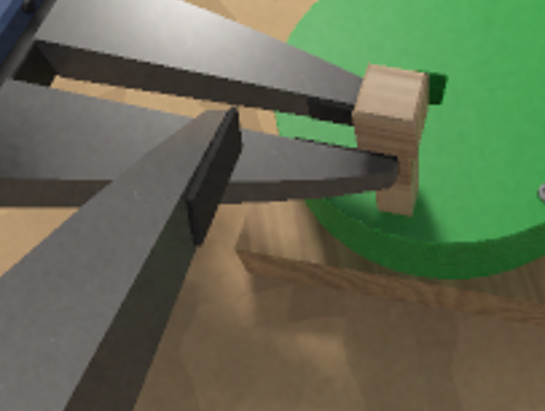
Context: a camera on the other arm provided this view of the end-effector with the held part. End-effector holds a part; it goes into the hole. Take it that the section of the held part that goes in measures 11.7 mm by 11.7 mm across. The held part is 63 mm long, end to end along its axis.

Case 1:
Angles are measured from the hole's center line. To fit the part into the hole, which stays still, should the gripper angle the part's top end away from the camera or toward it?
Angle the top end 2 degrees away from the camera.
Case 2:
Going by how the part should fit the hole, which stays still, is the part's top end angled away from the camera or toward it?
The top end is angled 2 degrees toward the camera.
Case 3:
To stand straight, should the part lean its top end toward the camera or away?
away
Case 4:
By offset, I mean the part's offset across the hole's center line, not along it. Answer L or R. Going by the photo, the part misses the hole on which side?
L
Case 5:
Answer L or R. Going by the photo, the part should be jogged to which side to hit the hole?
R
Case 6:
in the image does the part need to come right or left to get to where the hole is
right
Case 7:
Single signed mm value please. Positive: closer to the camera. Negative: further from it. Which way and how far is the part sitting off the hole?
43.0
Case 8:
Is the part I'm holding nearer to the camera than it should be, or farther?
It's nearer than it should be.
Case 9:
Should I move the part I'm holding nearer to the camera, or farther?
I should move it farther.
